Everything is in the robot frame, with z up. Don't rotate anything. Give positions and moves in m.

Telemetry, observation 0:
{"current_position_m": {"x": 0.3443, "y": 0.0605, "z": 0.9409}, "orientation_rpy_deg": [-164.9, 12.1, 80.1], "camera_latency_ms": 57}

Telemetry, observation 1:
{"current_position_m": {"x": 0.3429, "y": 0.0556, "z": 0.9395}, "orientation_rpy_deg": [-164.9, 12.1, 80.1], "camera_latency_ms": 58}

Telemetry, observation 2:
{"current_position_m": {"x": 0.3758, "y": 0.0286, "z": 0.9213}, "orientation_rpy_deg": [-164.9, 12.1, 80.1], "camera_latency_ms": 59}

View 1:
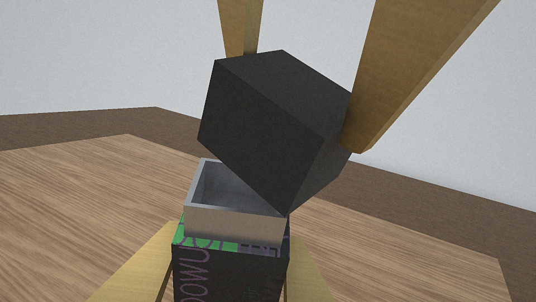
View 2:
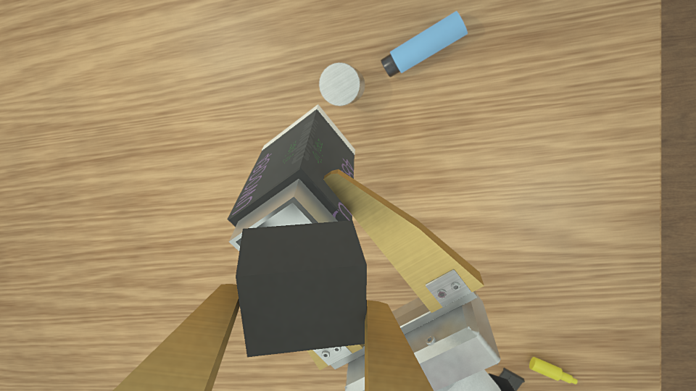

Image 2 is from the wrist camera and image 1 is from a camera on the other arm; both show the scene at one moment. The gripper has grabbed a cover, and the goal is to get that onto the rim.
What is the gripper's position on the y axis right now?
0.0286
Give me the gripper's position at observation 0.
{"x": 0.3443, "y": 0.0605, "z": 0.9409}
